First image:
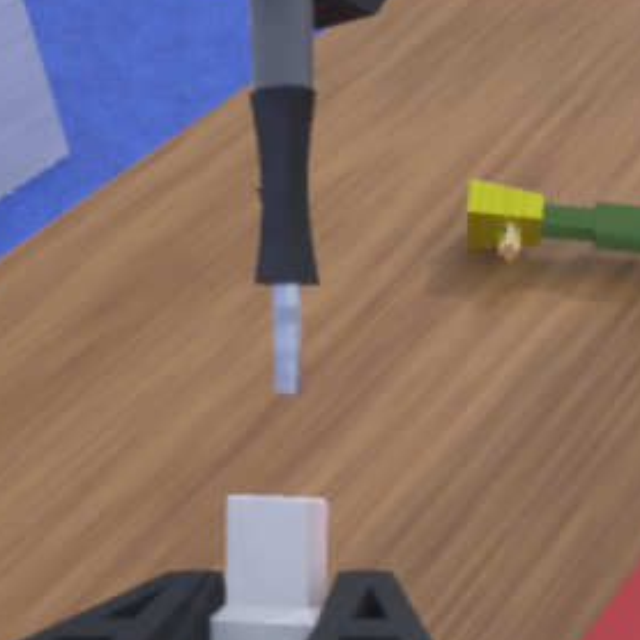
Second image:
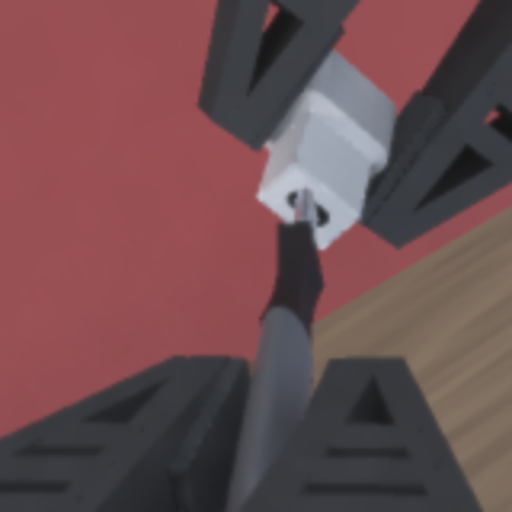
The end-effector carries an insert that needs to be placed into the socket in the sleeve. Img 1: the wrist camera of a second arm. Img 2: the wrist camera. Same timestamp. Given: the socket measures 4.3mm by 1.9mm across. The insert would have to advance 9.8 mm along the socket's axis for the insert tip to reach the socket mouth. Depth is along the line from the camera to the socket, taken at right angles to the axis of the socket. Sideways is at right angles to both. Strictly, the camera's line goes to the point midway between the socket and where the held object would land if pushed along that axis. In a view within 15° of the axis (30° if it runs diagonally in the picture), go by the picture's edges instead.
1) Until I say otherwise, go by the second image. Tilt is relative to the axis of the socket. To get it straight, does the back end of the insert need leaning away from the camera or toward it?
Away from the camera
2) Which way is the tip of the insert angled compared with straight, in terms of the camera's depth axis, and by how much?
Away from the camera, 6°
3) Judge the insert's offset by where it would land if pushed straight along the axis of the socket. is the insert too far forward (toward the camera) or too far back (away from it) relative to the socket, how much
too far forward, 6.5 mm
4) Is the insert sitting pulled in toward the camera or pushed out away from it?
Pulled in toward the camera, 6.5 mm.
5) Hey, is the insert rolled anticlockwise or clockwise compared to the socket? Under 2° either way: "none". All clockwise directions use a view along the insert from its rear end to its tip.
Clockwise
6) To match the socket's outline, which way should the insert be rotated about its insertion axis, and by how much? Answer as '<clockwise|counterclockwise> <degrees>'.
counterclockwise 39
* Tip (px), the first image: (289, 393)
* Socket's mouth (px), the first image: (278, 496)
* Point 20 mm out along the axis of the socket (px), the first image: (280, 293)
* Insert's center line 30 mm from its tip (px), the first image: (281, 52)
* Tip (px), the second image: (307, 205)
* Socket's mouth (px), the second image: (308, 208)
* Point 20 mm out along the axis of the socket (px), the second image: (278, 323)
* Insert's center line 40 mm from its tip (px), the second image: (274, 443)
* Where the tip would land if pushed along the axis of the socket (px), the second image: (321, 153)
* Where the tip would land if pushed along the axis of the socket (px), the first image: (288, 496)
